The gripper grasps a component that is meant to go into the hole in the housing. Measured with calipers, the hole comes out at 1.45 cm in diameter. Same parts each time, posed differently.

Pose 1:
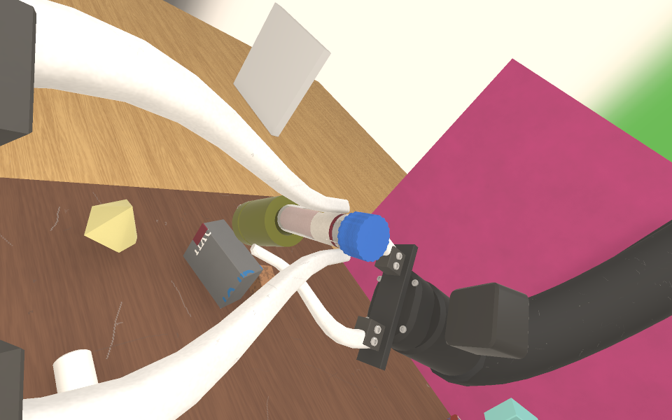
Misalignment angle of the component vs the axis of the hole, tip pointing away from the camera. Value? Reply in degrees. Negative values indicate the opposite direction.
4
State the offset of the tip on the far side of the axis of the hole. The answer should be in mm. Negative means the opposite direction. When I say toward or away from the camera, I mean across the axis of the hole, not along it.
-0.7
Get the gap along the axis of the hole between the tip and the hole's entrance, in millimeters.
2.1

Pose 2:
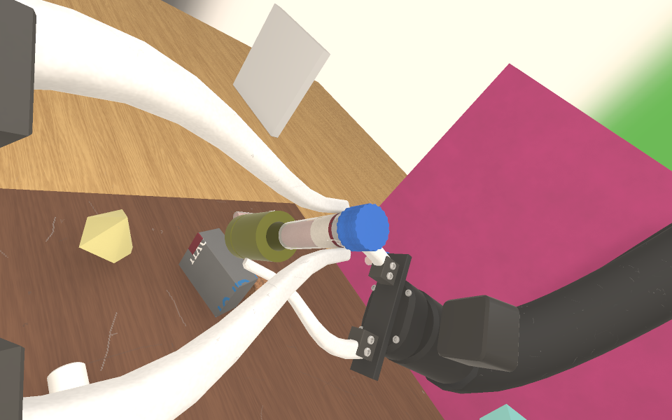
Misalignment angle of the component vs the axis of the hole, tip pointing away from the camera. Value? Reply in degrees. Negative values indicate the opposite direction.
4
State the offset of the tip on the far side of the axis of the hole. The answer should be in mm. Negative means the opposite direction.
2.2
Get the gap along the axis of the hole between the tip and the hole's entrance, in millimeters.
6.2
